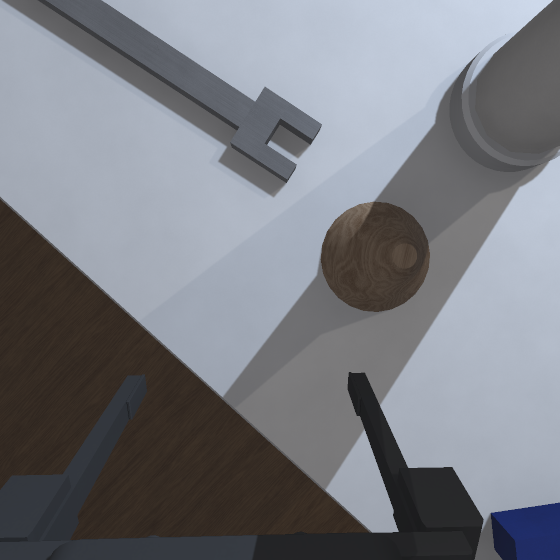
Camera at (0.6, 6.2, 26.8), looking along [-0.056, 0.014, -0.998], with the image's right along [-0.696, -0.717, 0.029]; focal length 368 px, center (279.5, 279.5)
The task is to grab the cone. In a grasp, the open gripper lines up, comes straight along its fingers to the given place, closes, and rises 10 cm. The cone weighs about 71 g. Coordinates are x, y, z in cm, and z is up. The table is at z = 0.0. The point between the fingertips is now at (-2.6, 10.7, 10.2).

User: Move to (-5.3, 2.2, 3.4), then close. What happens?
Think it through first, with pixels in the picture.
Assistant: Open fingertips: (306, 285) and (448, 284)
Their height above the table: 3.4 cm
Way in: clear.
The fingers overlap it by 0.8 cm from their tips.
They meet a corner or a slope.
That's too steep for friction to hold.
Answer: It slips out as the fingers close.

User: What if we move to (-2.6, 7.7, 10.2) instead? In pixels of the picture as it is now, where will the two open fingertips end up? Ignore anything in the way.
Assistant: (192, 337) and (394, 335)

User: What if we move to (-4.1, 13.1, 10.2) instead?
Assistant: (131, 442) and (332, 439)

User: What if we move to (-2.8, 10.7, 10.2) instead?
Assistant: (148, 385) and (350, 382)

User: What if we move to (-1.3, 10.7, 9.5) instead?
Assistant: (131, 358) and (326, 356)

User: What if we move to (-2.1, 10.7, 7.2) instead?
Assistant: (156, 357) and (328, 355)

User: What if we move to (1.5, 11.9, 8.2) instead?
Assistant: (82, 328) and (266, 326)

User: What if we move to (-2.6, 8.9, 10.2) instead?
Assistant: (175, 354) and (376, 352)
